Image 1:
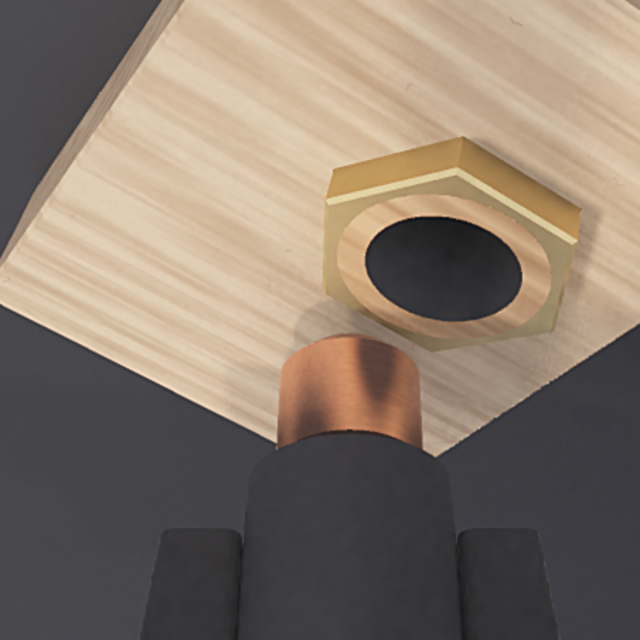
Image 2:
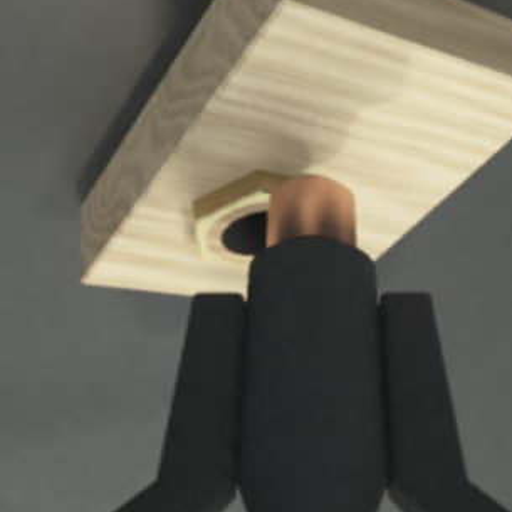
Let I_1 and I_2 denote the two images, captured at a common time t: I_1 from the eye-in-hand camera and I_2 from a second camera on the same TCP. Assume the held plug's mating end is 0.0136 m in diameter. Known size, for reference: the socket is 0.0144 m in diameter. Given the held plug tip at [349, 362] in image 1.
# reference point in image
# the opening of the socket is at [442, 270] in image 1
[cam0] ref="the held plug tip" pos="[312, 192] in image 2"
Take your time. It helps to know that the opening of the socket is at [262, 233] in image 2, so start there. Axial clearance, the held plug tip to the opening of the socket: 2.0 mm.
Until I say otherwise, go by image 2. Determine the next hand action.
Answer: Swing the held plug's rear end 10.5° right and 2.1° to the far side, pivoting on its leading end. Move the held plug 9.2 mm left and 12.5 mm to the far side. Then push it straight in.
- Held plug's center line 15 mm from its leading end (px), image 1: [349, 499]
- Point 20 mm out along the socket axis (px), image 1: [408, 458]
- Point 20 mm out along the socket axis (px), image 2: [281, 345]
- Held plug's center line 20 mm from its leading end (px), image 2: [312, 310]
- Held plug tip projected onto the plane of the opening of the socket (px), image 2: [309, 182]
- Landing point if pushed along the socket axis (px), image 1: [353, 346]
